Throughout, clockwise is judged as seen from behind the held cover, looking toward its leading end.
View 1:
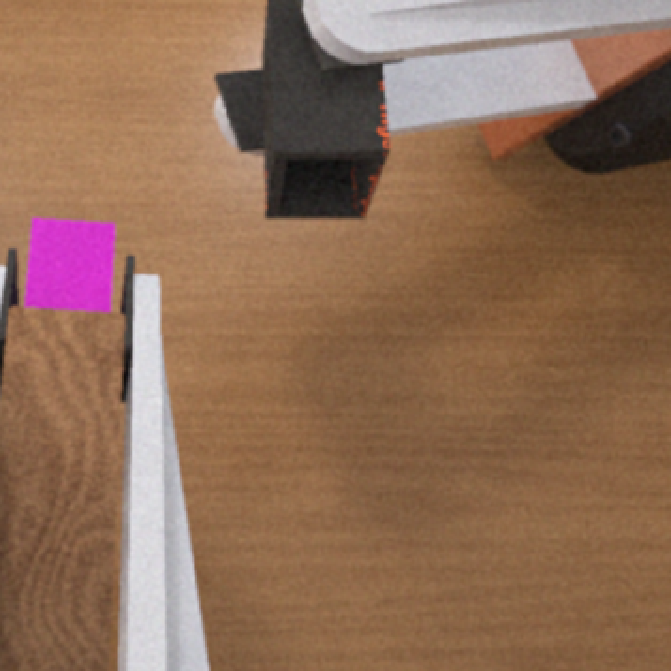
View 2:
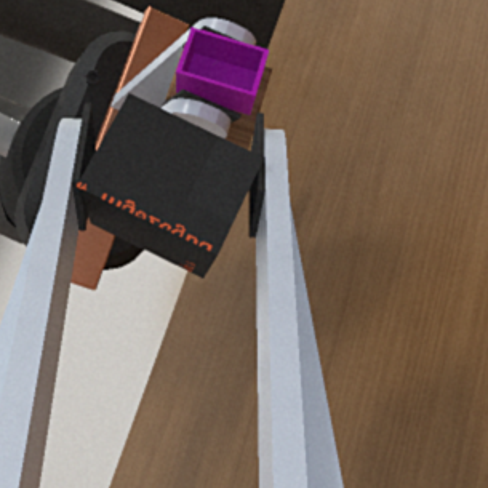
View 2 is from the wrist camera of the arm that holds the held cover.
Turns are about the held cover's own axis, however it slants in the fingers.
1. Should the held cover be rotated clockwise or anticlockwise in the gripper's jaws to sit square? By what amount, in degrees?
anticlockwise, 23°
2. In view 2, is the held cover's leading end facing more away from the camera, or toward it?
away
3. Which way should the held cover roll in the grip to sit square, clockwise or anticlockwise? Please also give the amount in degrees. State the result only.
anticlockwise, 23°
